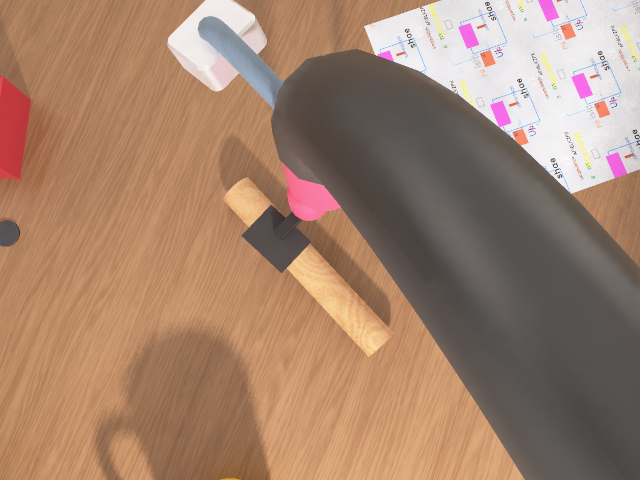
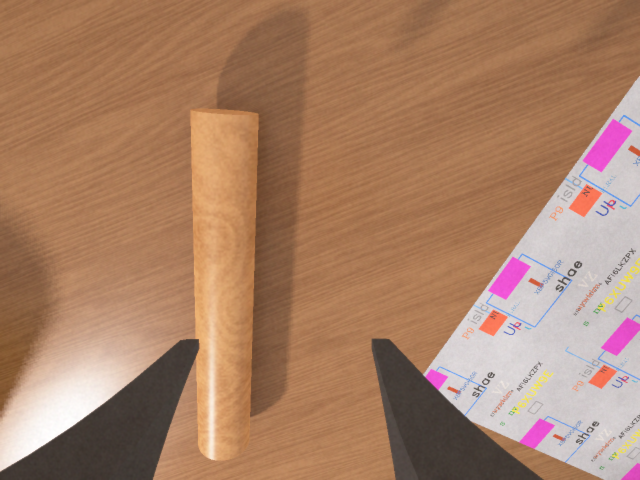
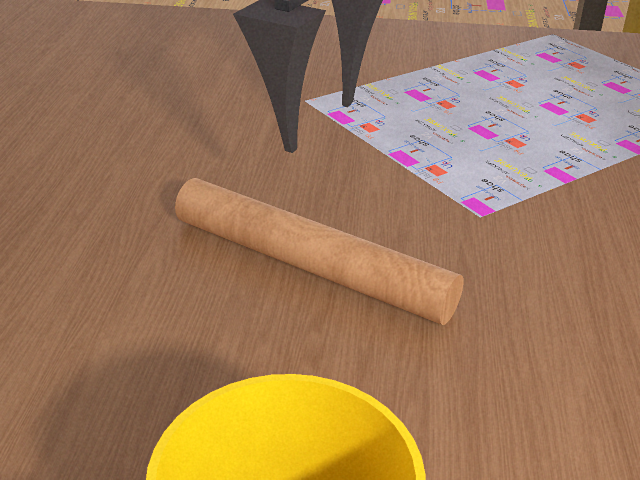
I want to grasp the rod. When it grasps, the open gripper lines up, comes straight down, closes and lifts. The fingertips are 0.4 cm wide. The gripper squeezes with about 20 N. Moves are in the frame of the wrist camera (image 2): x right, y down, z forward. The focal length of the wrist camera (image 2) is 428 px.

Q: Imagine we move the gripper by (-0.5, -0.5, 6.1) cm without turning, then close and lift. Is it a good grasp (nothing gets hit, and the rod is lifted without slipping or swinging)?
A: No

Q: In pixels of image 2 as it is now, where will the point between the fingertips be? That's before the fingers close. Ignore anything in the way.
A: (284, 303)

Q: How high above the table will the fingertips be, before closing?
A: 1.4 cm
